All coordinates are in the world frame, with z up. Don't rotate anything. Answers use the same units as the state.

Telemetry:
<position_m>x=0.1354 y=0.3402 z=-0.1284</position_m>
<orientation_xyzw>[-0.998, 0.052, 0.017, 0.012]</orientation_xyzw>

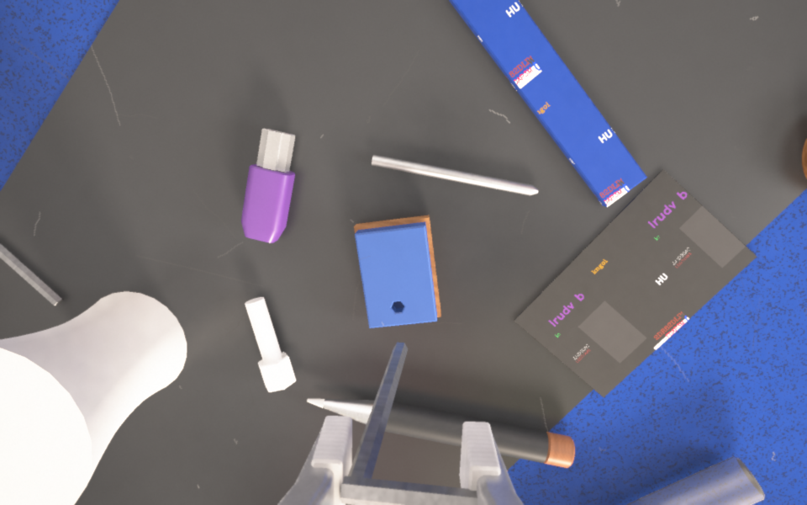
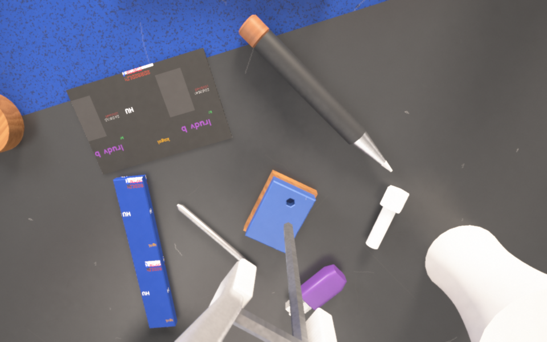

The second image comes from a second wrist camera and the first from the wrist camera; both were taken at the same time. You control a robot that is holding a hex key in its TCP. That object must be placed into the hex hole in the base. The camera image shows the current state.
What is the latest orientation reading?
[-0.998, 0.052, 0.017, 0.012]

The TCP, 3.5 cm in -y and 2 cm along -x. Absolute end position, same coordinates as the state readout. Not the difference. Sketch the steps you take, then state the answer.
Now at x=0.1354 y=0.3402 z=-0.1284
Move by x=-0.0200 y=-0.0350 z=0.0000
x: 0.1354 - 0.0200 = 0.1154
y: 0.3402 - 0.0350 = 0.3052
z: -0.1284 + 0.0000 = -0.1284
=> x=0.1154 y=0.3052 z=-0.1284
